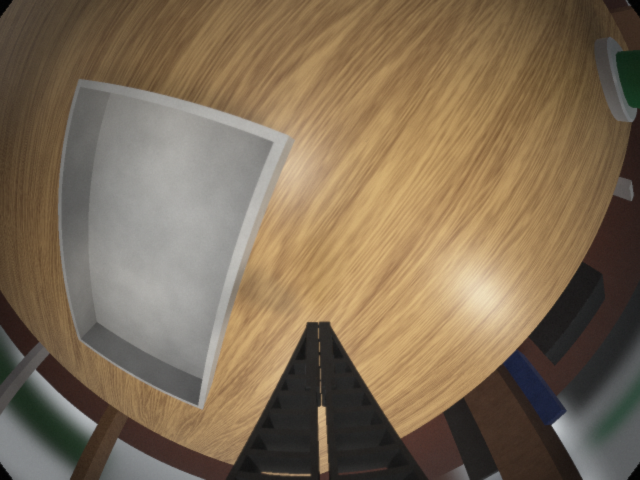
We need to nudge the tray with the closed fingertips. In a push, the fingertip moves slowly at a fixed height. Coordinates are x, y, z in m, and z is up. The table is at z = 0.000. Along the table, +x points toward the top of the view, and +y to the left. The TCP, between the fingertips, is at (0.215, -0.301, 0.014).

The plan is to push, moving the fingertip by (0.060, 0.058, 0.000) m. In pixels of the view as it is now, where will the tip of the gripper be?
(193, 227)

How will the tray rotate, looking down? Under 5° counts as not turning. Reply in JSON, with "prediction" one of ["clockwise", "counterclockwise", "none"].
{"prediction": "counterclockwise"}

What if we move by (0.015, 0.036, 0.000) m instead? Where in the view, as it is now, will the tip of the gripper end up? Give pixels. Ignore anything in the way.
(248, 310)
